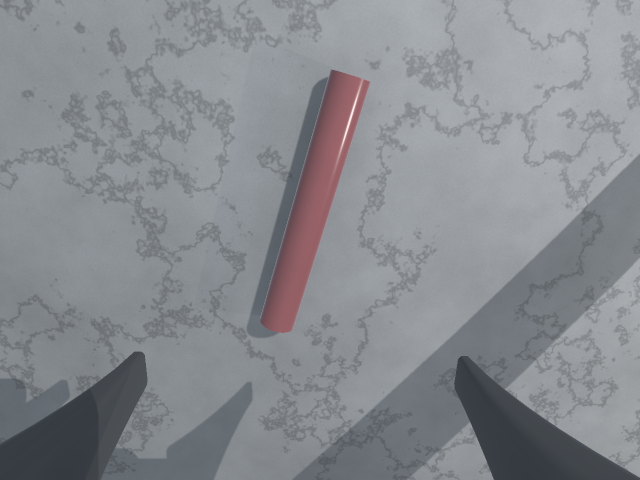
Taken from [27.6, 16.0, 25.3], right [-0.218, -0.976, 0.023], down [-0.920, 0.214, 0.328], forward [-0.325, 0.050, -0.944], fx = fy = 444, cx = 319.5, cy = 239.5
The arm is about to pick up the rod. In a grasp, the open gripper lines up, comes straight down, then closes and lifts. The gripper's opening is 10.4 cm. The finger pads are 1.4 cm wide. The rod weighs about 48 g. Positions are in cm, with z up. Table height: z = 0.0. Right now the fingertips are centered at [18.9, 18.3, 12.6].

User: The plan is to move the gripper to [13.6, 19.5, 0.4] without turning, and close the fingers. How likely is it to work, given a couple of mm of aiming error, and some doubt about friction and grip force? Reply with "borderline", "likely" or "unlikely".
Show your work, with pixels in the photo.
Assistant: Open fingertips: [223, 325] and [387, 327]
Their height above the table: 0.4 cm
Way in: clear.
The fingers overlap it by 1.7 cm from their tips.
They only catch its edge, so the first finger pushes it aside.
Answer: unlikely

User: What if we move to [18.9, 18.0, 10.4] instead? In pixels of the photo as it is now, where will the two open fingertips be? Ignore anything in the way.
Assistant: [173, 330] and [444, 334]

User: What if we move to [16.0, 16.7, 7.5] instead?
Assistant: [239, 346] and [463, 349]
